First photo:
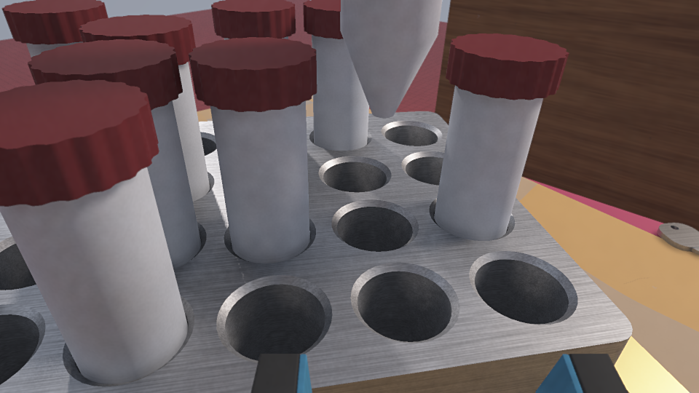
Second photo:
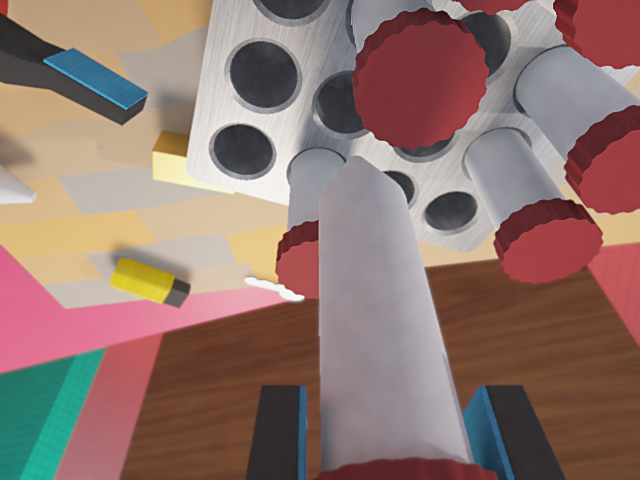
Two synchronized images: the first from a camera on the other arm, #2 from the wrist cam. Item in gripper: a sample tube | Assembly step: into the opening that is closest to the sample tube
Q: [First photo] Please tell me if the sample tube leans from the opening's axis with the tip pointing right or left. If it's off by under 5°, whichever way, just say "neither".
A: neither
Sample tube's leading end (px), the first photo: [382, 113]
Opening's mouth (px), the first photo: [375, 223]
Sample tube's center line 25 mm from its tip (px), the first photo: [389, 25]
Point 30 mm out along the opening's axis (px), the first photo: [380, 145]
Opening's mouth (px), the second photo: [348, 107]
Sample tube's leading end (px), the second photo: [356, 163]
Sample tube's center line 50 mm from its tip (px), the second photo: [370, 276]
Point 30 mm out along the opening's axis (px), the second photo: [353, 146]
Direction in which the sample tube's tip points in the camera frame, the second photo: [0.00, -0.69, 0.72]
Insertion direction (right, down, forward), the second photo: [0.00, -0.69, 0.72]
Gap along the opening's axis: 40.6 mm
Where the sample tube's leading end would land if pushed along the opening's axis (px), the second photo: [348, 107]
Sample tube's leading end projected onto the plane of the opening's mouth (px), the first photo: [375, 223]
